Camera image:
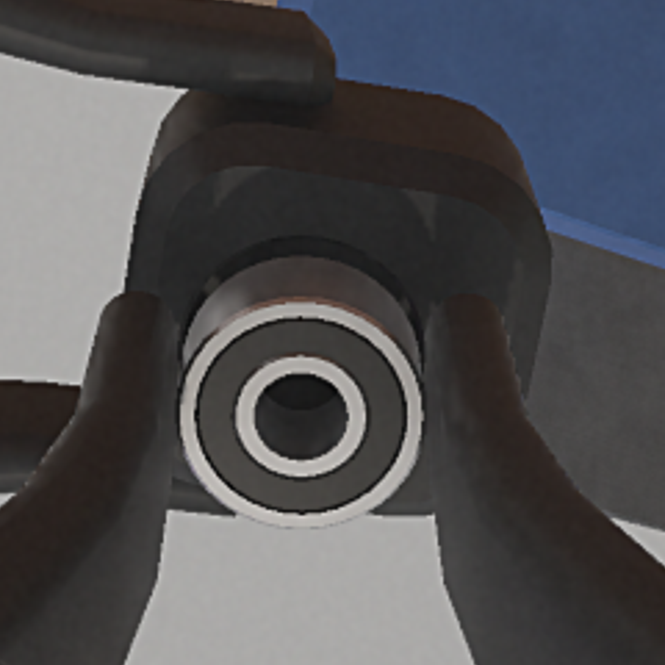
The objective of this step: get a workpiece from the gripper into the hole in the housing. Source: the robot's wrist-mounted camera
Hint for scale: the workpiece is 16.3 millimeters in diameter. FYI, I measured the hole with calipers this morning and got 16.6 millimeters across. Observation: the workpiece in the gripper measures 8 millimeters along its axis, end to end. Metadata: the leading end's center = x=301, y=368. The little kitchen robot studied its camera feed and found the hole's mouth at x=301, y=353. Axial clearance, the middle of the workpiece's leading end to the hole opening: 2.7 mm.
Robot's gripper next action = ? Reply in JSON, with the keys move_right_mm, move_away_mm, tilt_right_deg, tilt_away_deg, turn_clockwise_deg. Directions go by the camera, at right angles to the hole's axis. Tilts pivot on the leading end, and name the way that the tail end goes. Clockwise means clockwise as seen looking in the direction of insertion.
{"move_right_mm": 0.0, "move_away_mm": 0.0, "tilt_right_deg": 0, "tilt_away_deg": 0, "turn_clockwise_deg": 0}
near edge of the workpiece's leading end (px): x=301, y=256
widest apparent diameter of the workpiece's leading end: 237 px
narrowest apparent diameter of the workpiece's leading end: 220 px
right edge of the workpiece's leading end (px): x=419, y=369
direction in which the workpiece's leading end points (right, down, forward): [0.02, -0.22, 0.97]
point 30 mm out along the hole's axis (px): x=300, y=568
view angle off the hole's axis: 23 degrees
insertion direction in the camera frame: [0.02, -0.22, 0.97]
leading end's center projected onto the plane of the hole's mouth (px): x=301, y=353
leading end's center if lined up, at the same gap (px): x=301, y=368
